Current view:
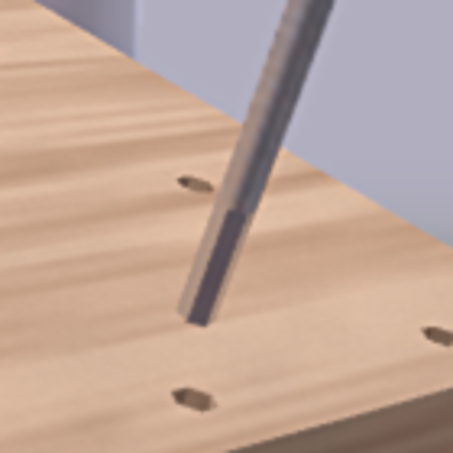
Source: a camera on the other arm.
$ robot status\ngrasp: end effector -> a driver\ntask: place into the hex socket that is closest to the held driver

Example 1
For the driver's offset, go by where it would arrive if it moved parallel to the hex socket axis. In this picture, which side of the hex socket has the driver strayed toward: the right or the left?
It has strayed toward the left.
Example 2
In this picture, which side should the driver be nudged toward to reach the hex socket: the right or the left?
It should be nudged toward the right.
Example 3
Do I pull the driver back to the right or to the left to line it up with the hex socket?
right
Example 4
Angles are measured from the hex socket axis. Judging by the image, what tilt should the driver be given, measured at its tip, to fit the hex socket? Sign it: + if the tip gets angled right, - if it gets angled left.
4°
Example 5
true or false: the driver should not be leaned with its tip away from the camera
true
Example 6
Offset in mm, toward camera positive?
1.1 mm
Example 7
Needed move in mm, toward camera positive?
-1.1 mm
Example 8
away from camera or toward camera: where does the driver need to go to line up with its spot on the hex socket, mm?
away from camera, 1.1 mm
